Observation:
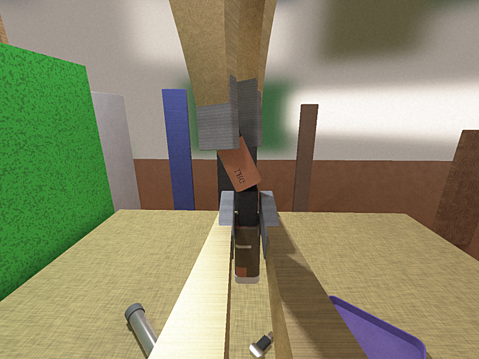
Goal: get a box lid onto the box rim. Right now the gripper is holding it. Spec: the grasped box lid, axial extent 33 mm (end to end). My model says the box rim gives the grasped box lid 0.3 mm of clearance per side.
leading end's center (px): [246, 181]
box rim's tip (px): [247, 186]
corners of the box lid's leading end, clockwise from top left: [233, 182], [255, 171], [262, 181], [236, 193]
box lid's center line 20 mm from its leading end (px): [233, 153]
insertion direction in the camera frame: [0.00, 0.96, 0.28]
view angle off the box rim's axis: 72 degrees
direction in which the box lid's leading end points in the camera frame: [0.42, 0.87, 0.26]
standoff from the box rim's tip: 3.8 mm
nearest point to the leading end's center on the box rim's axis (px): [247, 180]
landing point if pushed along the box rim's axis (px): [246, 187]

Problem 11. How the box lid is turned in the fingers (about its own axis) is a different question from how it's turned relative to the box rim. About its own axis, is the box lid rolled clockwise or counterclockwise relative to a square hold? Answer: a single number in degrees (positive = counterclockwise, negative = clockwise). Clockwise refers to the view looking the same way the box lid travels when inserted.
26

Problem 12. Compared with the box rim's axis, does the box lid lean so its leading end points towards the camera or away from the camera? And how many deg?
away, 1 degree

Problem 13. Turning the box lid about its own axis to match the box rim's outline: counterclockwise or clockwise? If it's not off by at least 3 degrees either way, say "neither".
clockwise

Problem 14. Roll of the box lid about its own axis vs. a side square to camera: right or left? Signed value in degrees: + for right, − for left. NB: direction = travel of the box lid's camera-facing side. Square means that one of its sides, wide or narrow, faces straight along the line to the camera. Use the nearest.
0

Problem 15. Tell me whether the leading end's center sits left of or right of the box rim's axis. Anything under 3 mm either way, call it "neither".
neither
